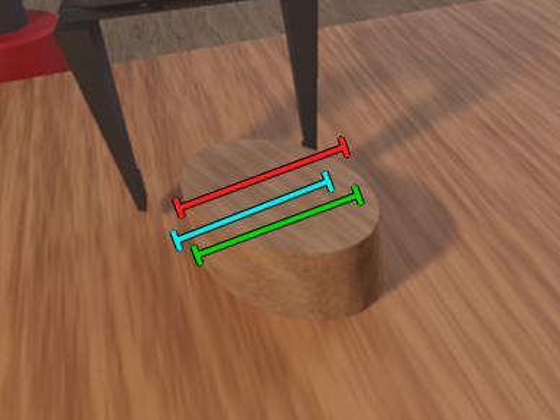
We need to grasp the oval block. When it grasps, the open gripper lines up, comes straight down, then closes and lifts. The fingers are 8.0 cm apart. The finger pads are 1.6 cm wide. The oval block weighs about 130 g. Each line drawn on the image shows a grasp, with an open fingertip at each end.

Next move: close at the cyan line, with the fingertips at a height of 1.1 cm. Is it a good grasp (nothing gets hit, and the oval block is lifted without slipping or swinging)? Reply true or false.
true
